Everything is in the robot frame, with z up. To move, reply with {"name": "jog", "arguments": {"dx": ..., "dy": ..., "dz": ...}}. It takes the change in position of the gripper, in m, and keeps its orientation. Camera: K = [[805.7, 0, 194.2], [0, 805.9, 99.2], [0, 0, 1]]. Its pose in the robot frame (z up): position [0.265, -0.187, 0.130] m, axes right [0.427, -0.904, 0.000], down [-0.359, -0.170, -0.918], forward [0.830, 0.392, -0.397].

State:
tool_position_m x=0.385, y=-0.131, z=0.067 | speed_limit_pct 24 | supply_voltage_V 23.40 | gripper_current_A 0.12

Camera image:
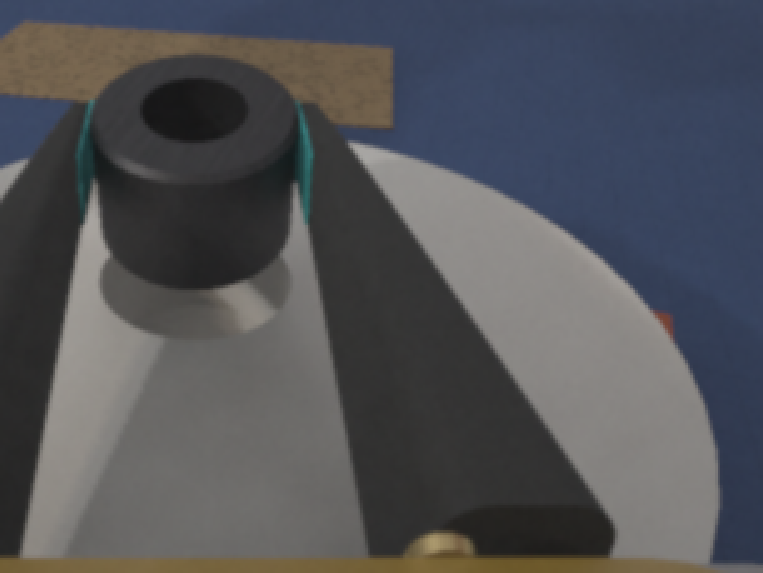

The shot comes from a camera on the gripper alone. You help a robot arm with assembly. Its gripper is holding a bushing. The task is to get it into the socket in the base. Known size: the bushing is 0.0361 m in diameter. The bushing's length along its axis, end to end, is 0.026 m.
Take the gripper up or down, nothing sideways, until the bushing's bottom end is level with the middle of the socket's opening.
{"name": "jog", "arguments": {"dx": 0.000, "dy": 0.000, "dz": -0.010}}
